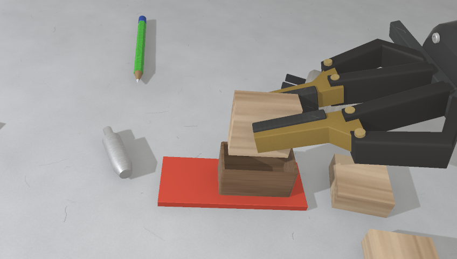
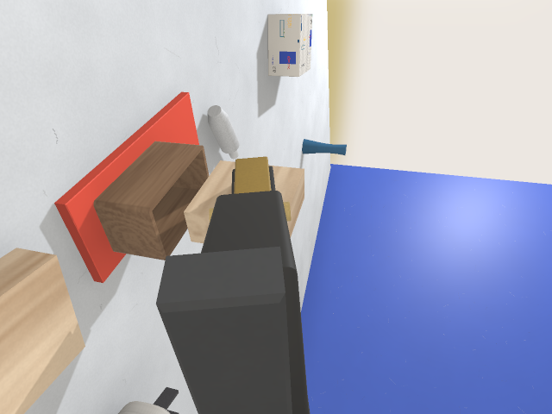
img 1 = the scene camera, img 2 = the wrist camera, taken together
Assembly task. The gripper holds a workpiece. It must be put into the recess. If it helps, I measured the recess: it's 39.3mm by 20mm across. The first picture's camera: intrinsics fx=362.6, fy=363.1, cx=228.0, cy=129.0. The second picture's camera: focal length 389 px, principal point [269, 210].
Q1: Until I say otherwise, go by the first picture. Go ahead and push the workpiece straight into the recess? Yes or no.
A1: Yes. It's lined up and straight, so guide it straight in.

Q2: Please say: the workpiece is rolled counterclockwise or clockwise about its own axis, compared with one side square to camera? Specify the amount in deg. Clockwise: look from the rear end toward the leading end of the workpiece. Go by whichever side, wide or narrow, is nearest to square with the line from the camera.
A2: counterclockwise, 15 deg
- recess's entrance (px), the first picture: [258, 157]
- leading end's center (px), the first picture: [257, 147]
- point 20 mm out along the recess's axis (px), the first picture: [264, 131]
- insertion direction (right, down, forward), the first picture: [-0.11, 0.74, 0.67]
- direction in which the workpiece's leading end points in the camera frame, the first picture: [-0.11, 0.74, 0.67]
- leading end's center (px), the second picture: [206, 198]
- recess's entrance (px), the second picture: [185, 199]
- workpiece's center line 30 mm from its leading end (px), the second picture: [286, 208]
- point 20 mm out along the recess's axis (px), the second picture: [236, 206]
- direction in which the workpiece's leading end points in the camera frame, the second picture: [-0.96, -0.12, 0.25]
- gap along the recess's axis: 7.5 mm
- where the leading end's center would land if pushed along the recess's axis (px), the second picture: [187, 196]
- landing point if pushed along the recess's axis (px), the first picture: [255, 157]
